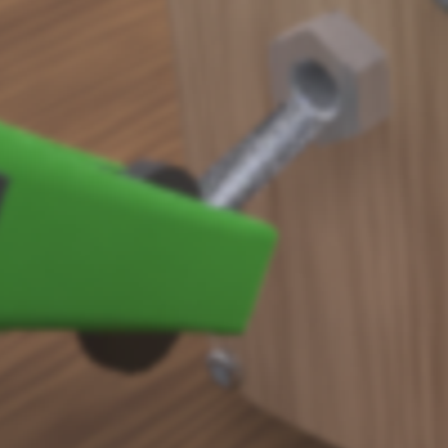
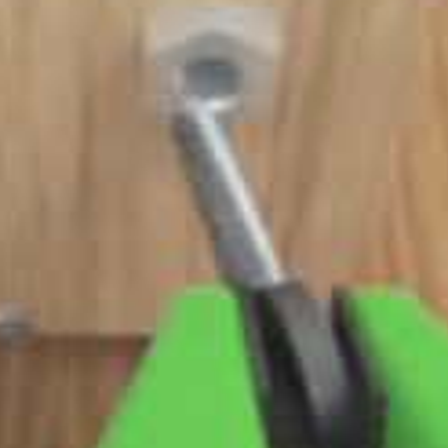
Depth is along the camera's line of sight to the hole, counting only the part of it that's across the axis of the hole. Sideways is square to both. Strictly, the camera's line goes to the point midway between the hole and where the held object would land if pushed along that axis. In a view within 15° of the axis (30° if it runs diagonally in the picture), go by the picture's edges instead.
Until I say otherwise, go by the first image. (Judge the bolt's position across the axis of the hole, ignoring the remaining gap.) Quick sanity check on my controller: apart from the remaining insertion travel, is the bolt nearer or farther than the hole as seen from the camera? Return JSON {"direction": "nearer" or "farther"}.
{"direction": "farther"}

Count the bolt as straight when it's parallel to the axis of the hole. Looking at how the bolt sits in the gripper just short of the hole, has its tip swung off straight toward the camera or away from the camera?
Its tip has swung 13° away from the camera.

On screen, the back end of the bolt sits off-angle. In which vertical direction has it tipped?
Down

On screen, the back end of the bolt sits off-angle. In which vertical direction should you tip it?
Up

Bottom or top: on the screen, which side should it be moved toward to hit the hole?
top

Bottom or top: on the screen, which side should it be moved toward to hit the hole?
top

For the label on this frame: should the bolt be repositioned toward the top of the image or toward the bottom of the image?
Top
